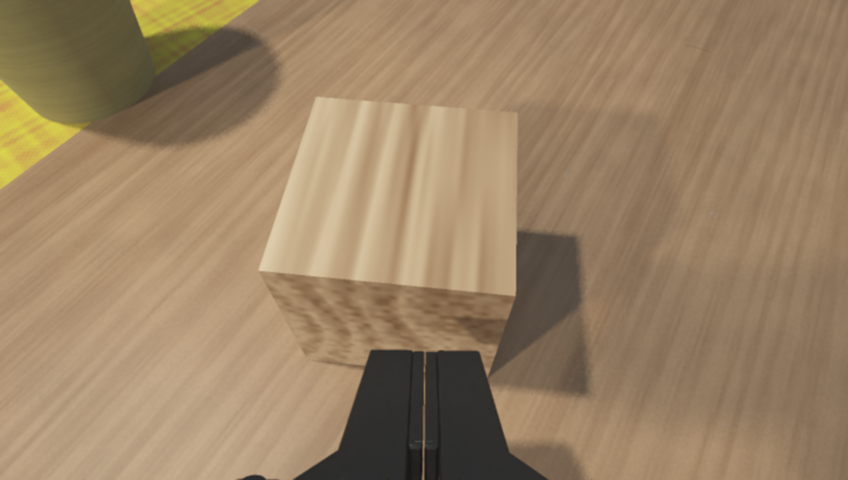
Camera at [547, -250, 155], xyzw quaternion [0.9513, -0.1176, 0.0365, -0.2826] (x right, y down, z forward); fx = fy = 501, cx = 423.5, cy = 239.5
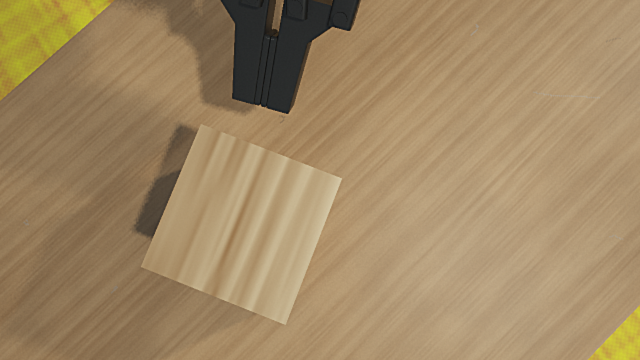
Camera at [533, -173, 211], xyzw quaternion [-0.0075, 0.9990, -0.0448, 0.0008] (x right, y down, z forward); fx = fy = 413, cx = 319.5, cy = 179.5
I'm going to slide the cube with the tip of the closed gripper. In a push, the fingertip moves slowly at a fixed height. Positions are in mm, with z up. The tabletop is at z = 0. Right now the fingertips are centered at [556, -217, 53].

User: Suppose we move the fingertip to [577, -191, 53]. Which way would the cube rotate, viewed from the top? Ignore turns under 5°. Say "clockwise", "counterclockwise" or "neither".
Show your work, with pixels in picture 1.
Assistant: The push goes from [424, 373] to [485, 246].
In picture 1, it goes mostly up.
The center of mass is at [405, 244]. Projected to the push's height, it's at [402, 193].
The push's line passes right of the center of mass.
Pushing up, right of the center of mass, turns it counterclockwise.
Answer: counterclockwise
